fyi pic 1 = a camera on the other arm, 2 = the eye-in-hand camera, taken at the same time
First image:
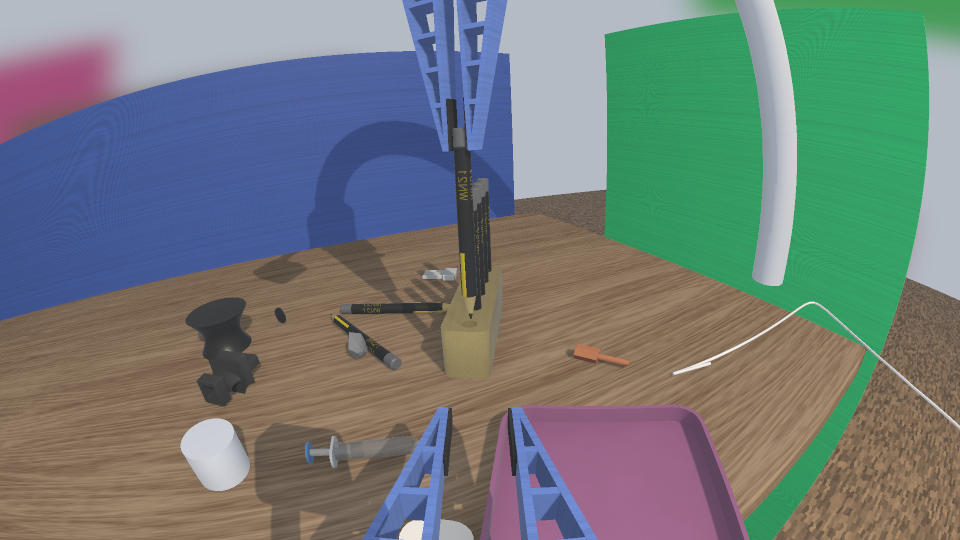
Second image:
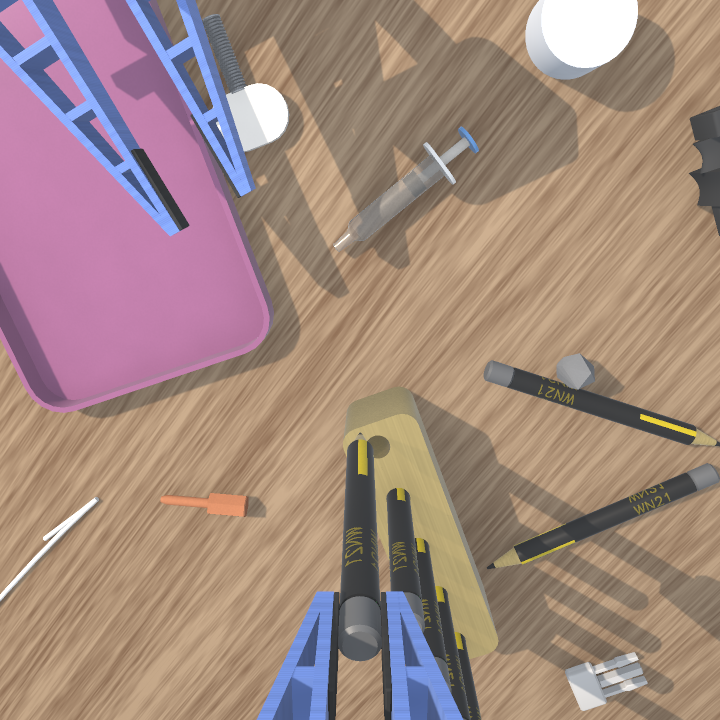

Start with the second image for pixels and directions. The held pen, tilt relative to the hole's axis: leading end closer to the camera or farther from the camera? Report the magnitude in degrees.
closer, 2°
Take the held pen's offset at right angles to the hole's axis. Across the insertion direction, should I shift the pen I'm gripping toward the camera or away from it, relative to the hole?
I should shift it away from the camera.
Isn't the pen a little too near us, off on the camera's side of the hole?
Yes
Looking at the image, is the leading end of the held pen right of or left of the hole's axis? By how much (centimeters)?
left, 0.73 cm
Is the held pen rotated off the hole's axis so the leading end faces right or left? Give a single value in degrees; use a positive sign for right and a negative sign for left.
-1
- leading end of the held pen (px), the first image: (470, 318)
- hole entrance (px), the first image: (469, 323)
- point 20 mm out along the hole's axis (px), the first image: (468, 297)
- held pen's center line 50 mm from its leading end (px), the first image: (466, 242)
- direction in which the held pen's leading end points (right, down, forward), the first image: [0.04, 0.95, 0.32]
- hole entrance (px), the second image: (377, 447)
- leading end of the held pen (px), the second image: (360, 433)
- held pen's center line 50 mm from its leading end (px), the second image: (360, 495)
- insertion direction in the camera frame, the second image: [0.02, -0.26, 0.97]
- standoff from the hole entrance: 1.06 cm
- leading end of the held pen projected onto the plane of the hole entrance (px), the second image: (360, 424)
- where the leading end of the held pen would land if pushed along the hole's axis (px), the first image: (471, 332)
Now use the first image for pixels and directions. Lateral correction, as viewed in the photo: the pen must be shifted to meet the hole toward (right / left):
Left
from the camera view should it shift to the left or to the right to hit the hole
to the left
